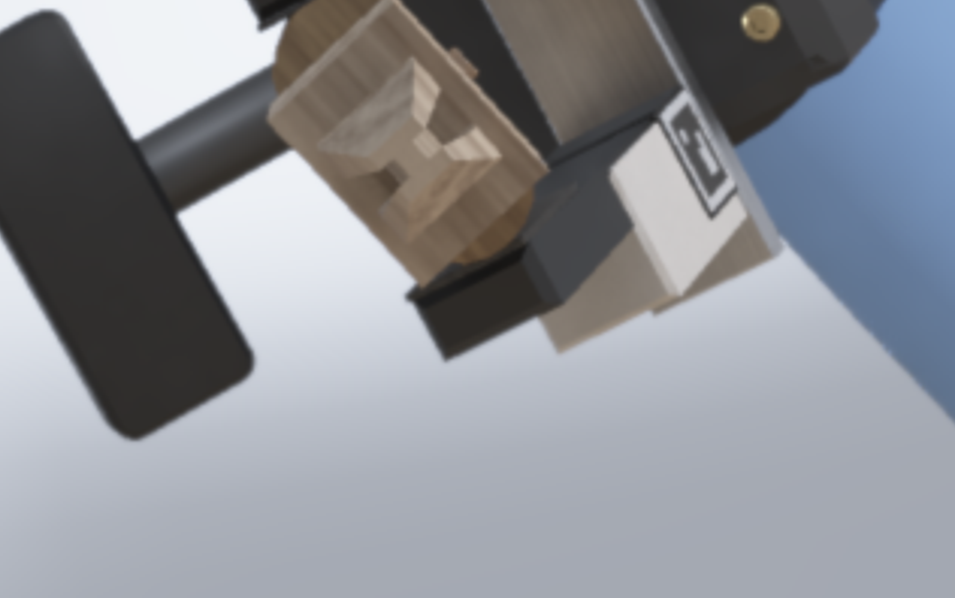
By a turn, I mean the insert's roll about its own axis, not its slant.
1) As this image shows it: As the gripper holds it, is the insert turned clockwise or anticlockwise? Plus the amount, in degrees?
14° anticlockwise
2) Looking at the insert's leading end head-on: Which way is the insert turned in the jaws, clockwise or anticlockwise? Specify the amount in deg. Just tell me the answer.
14° anticlockwise
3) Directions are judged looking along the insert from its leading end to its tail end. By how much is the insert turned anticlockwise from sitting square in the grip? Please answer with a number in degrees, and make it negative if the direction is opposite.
14
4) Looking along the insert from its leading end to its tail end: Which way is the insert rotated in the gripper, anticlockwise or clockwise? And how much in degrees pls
14° anticlockwise
